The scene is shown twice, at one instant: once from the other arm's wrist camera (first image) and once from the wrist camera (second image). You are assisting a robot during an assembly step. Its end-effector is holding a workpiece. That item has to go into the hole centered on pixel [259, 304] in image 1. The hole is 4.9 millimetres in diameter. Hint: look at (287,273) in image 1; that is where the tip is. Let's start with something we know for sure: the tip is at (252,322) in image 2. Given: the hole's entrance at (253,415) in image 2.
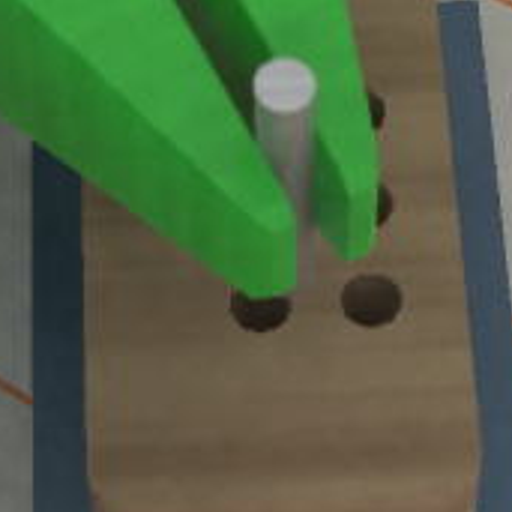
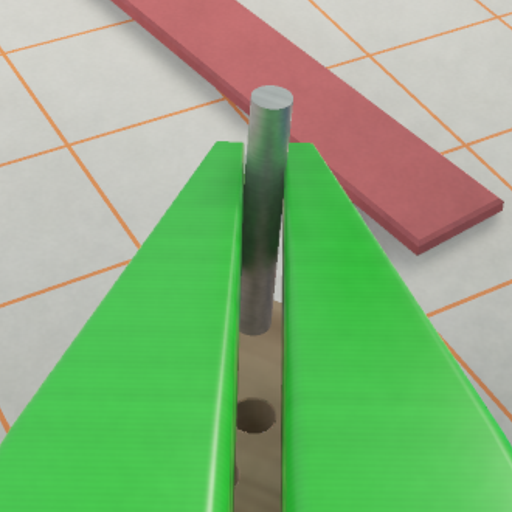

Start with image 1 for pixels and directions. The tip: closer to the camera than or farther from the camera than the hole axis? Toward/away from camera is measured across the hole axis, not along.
Closer
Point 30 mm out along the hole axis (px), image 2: (264,208)
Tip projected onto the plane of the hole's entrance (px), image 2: (248,390)
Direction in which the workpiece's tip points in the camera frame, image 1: [0.04, 0.50, 0.87]
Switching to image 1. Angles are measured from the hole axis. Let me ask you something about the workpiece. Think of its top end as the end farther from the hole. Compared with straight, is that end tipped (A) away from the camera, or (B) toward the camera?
B
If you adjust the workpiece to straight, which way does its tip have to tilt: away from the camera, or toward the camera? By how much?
Toward the camera, 3 degrees
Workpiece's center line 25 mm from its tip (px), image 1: (285,116)
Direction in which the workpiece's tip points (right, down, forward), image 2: [-0.08, 0.85, 0.51]
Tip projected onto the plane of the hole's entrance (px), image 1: (287,336)
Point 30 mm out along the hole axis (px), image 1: (255,109)
